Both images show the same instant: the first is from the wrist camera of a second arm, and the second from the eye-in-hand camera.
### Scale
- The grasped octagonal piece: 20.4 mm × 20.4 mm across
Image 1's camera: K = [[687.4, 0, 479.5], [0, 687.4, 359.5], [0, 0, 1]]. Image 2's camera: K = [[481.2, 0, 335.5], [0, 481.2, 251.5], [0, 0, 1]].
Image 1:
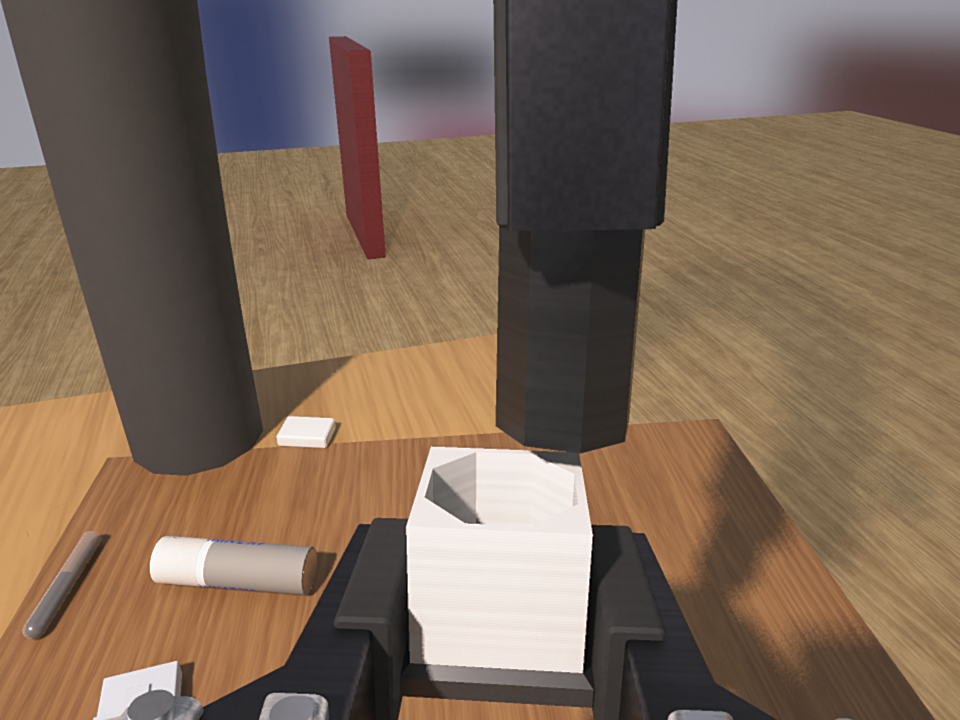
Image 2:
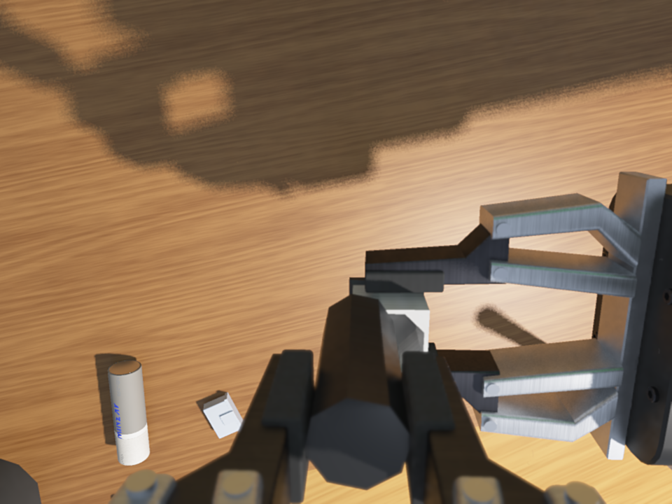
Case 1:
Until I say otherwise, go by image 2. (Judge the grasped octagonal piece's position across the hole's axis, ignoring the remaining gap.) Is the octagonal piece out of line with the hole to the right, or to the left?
left
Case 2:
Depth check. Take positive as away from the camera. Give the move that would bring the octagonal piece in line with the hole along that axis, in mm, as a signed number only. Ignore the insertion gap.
+10.2
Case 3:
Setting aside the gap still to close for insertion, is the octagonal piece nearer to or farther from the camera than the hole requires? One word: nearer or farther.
nearer
